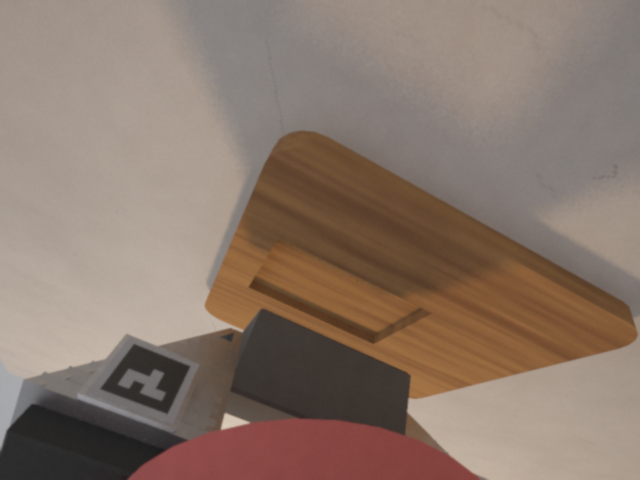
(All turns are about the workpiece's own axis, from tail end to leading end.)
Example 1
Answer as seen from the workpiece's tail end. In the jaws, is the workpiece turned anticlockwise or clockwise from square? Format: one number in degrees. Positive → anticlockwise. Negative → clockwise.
0

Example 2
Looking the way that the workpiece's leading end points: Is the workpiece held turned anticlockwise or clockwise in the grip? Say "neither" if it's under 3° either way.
neither
